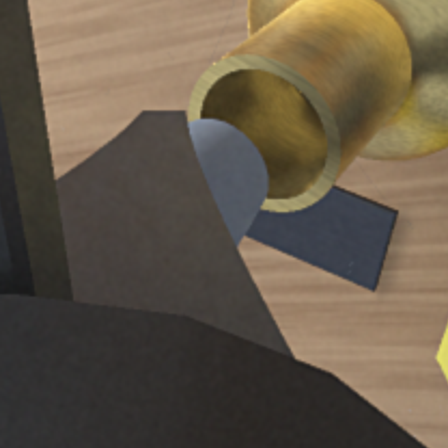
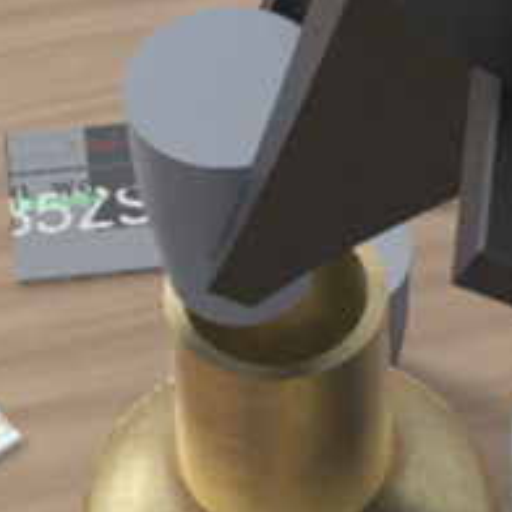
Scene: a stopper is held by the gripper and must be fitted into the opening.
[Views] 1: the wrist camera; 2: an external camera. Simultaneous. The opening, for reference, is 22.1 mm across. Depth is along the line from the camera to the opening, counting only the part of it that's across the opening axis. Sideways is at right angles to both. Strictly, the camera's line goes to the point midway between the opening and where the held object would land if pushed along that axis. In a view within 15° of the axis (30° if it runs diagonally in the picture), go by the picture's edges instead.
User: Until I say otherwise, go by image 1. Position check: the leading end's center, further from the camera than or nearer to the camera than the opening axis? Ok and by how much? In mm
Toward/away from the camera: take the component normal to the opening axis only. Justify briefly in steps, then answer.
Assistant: Image 1: leading end at (218, 170), opening at (262, 136)
Image 2: leading end at (240, 266), opening at (275, 290)
Let g be the gap along the axis, d the offset away from image 1's camera, and s the offset downward in image 1
s ≈ -0.7 mm
In image 1 it looks 8.3 mm out along the axis: 0.61 g + 0.79 d = 8.3
In image 2 it looks 3.0 mm out along the axis: 0.62 g - 0.51 d - 0.6 s = 3.0
Solving: g = 7.8 mm, d = 4.5 mm
Answer: further, 4.5 mm
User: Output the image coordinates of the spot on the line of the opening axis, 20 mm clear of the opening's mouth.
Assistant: (197, 197)
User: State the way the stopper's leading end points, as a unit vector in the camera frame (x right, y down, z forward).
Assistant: [0.44, -0.50, 0.74]
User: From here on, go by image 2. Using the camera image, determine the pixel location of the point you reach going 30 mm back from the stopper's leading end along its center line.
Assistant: (227, 93)
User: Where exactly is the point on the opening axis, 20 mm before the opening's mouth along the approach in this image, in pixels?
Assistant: (269, 181)
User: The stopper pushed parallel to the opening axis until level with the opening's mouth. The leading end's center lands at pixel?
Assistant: (243, 308)
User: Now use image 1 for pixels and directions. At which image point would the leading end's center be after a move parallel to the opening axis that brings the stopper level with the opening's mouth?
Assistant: (242, 148)
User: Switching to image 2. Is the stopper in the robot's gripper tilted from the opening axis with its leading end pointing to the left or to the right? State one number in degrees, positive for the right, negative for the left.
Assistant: 0
